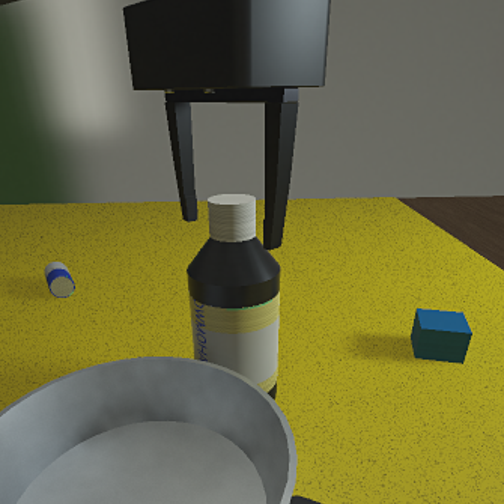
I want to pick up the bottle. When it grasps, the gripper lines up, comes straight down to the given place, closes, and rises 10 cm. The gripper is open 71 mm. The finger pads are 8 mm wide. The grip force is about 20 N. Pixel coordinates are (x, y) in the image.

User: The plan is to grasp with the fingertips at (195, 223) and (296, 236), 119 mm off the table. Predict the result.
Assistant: It slips out as the fingers close.
